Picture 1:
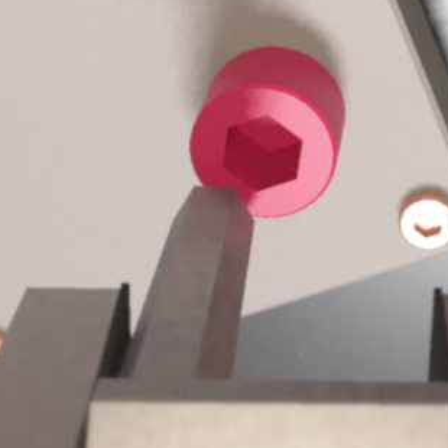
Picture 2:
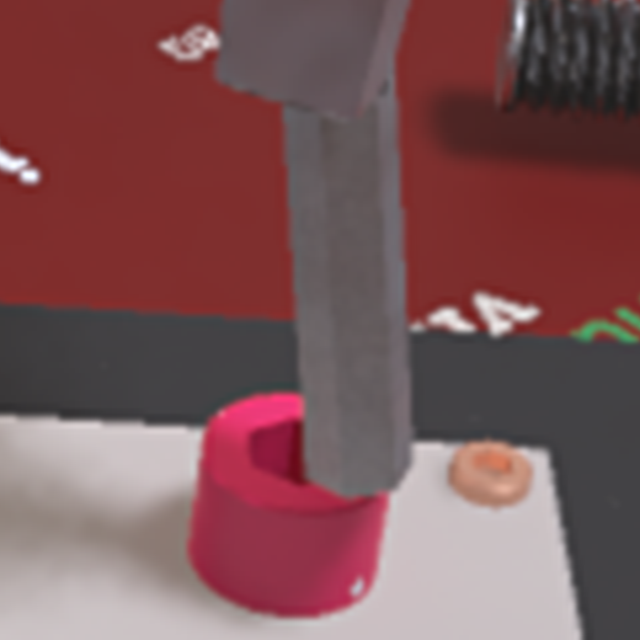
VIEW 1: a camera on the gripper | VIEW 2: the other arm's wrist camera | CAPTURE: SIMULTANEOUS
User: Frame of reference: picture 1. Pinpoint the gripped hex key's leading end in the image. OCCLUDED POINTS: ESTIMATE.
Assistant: [214, 219]
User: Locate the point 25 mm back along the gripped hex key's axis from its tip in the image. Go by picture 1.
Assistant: [195, 296]
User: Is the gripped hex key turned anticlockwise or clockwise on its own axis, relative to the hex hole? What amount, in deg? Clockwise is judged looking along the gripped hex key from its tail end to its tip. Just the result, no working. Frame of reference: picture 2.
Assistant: 23° clockwise
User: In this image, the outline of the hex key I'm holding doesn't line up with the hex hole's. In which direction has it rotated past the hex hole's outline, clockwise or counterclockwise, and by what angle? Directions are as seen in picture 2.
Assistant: Clockwise, 23°.
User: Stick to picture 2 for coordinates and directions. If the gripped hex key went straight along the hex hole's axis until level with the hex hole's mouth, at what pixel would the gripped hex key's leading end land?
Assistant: [355, 507]
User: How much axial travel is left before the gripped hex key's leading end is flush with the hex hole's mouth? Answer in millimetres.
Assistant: 3 mm
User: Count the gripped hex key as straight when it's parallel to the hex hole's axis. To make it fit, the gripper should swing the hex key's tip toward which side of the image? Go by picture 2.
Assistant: Left
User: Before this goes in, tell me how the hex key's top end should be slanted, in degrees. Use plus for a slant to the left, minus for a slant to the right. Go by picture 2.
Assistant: -11°
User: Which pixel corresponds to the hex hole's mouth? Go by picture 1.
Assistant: [262, 153]
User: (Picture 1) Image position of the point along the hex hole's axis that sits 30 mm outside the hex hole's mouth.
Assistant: [215, 304]
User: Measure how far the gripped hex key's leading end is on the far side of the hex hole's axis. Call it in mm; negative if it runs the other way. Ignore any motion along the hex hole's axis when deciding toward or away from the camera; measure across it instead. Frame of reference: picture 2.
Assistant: -6
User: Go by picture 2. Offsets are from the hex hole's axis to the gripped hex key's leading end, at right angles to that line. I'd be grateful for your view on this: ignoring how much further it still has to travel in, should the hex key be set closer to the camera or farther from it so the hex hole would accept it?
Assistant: farther
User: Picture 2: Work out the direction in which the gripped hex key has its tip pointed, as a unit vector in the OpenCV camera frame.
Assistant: [0.14, 0.89, 0.43]
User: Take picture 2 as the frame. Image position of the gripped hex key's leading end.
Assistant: [360, 476]
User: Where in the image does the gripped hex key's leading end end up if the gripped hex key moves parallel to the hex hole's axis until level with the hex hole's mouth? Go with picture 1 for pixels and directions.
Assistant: [219, 205]
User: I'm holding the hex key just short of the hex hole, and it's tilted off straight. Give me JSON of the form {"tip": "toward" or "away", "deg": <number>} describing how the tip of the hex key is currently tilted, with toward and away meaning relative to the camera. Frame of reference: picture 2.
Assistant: {"tip": "toward", "deg": 8}
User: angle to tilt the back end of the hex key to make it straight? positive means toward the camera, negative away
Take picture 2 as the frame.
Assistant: +8°
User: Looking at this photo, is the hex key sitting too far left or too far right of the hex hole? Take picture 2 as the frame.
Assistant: It's sitting too far right.
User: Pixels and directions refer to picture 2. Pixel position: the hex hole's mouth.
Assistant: [298, 451]
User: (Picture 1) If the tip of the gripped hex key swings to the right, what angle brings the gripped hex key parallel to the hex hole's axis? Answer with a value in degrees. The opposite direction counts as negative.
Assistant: 2
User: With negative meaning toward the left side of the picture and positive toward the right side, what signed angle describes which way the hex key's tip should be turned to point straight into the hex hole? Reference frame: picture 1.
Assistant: +2°
